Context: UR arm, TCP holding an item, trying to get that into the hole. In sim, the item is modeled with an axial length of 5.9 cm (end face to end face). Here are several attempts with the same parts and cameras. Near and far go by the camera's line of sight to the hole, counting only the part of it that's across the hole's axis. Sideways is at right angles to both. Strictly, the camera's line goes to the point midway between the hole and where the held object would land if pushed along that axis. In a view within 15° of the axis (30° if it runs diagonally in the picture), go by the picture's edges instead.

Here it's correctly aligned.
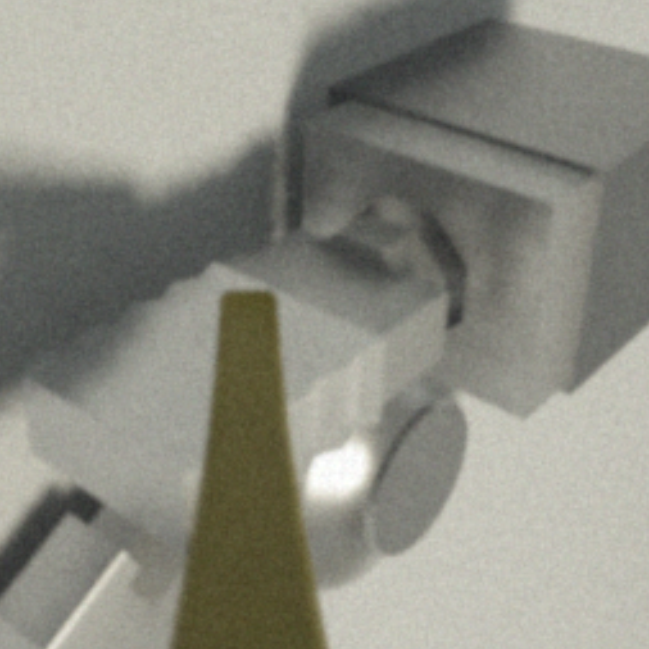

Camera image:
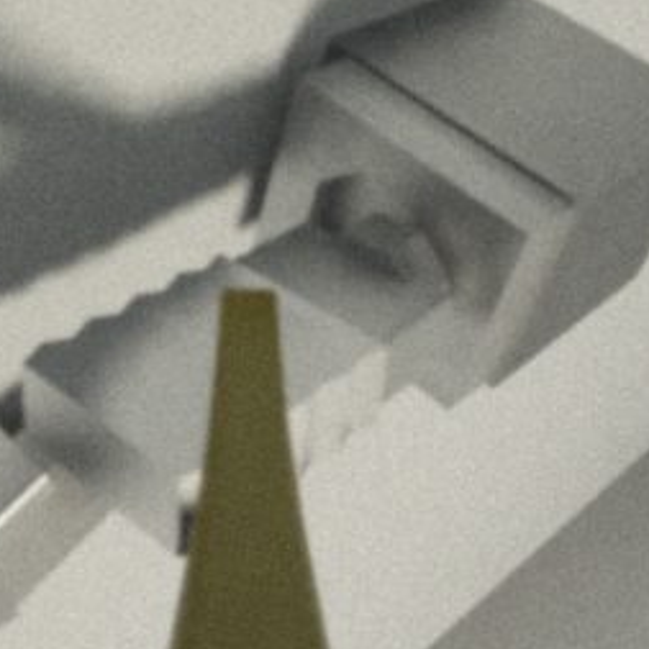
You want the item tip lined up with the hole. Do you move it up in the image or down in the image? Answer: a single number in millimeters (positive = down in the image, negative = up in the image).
-6.5
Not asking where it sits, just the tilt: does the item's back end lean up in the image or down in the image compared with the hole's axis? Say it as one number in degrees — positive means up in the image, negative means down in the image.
0
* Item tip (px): (394, 275)
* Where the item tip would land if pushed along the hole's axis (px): (399, 272)

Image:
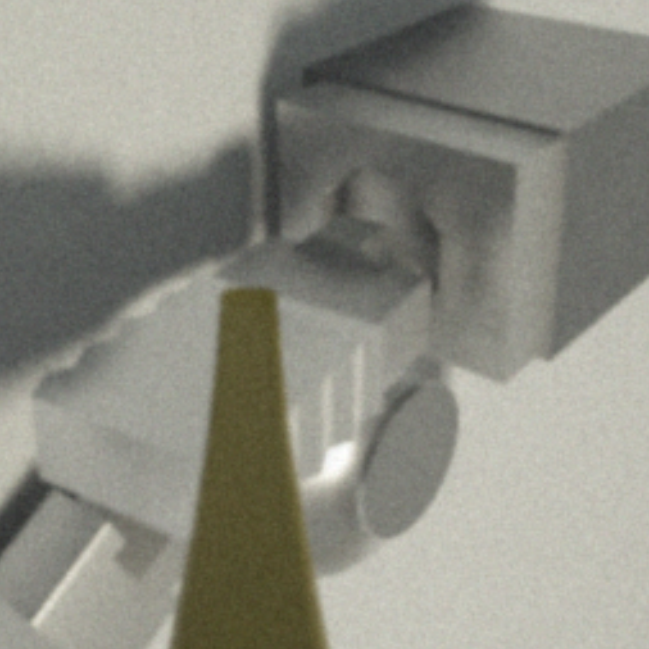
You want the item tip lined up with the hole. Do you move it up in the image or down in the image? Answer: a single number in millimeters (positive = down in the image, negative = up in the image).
-3.3
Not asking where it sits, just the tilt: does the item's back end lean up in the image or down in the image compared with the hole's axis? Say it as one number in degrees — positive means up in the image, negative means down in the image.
-5
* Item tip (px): (364, 274)
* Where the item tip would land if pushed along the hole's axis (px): (381, 264)

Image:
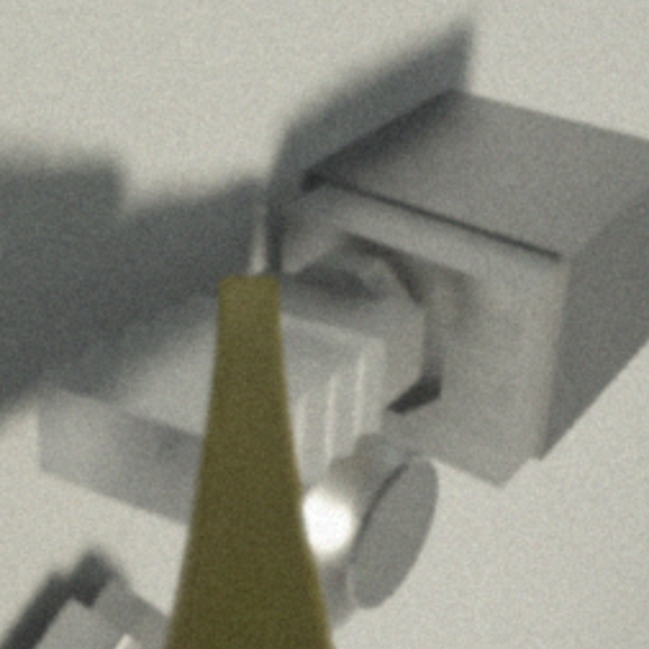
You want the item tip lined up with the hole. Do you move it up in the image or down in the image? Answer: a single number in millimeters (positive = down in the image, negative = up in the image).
7.0
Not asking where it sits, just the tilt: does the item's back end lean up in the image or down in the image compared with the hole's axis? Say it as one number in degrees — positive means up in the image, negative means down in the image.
2
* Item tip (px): (356, 311)
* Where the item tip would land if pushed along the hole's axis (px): (370, 301)

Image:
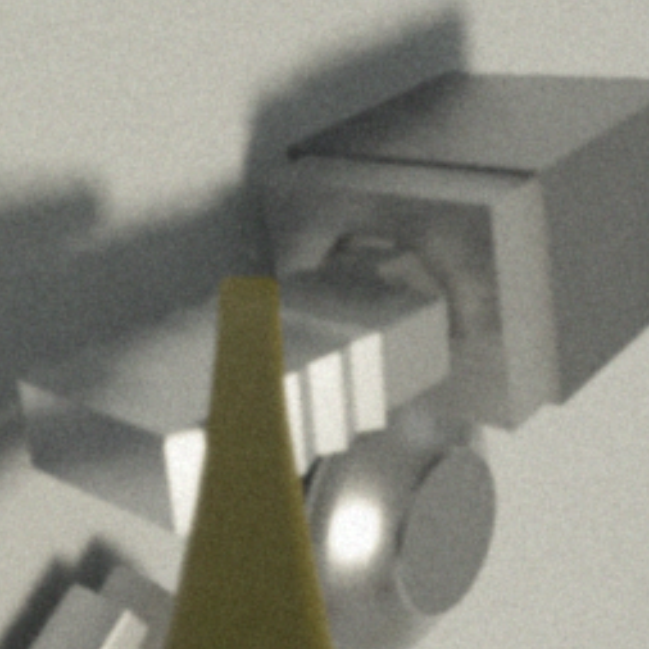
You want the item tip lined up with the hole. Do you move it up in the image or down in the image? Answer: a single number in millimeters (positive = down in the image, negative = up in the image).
-2.5
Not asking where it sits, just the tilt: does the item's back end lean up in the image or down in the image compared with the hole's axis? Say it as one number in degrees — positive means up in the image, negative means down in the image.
6
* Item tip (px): (396, 308)
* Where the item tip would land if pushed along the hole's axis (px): (400, 305)

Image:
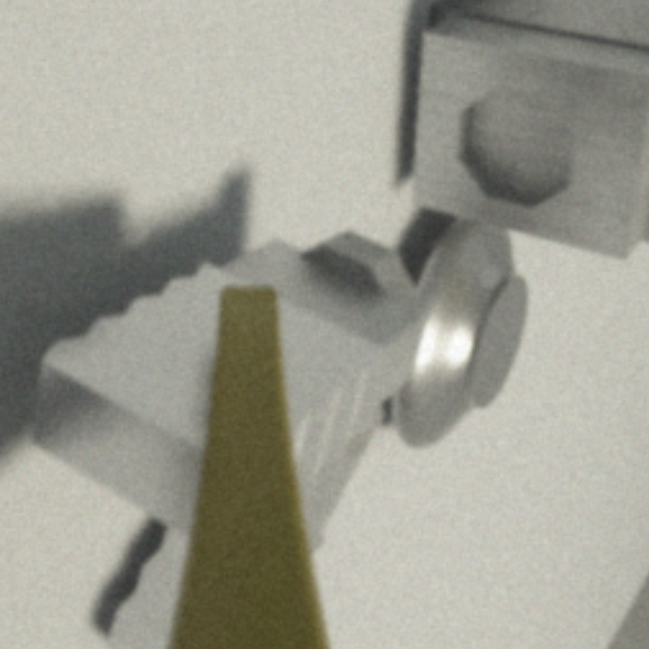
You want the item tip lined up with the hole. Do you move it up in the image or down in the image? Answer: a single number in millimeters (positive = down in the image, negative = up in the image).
-0.6
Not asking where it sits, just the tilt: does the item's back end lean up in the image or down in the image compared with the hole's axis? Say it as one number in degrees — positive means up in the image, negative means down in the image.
4
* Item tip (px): (359, 293)
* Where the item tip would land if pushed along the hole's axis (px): (497, 168)

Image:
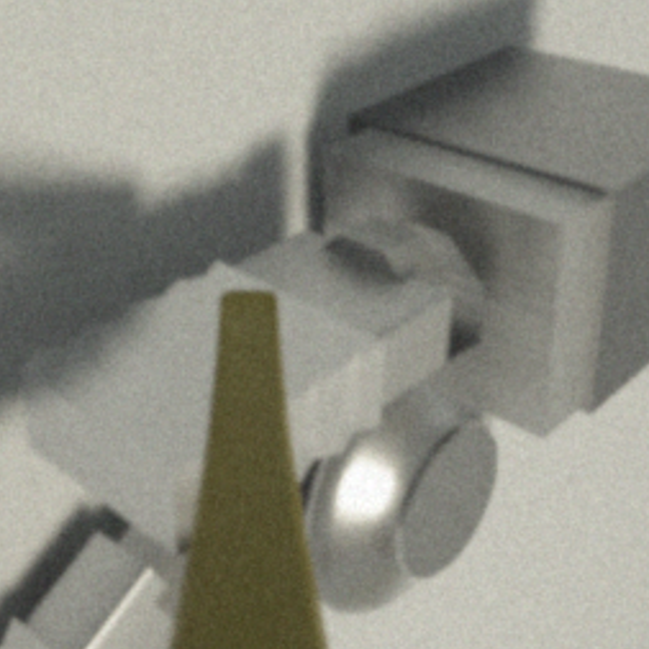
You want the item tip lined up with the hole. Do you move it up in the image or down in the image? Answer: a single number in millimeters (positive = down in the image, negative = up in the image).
3.5
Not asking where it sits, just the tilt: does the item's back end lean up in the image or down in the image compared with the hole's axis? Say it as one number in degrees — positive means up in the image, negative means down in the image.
0
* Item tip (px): (396, 280)
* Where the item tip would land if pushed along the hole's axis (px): (424, 263)

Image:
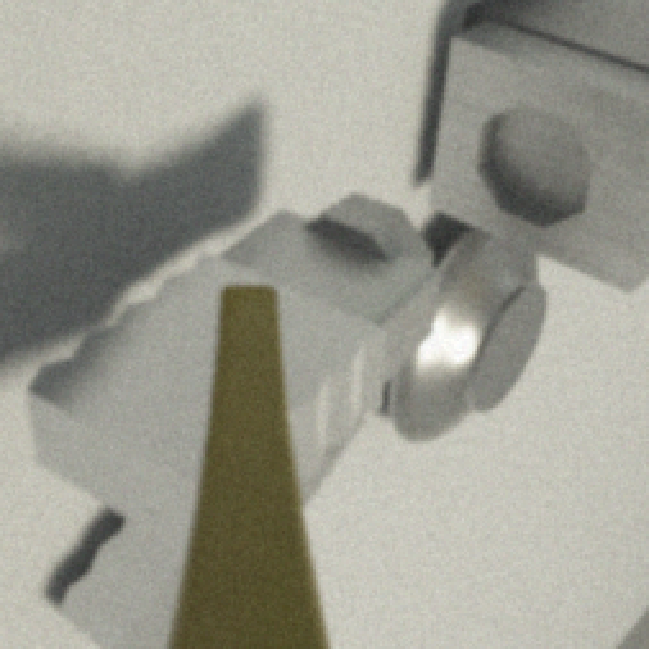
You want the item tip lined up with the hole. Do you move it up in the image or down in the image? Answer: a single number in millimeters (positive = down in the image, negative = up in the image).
3.1
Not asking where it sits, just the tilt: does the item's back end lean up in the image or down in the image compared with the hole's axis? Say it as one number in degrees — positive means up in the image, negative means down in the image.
-4
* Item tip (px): (376, 253)
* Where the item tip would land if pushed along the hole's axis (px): (537, 142)
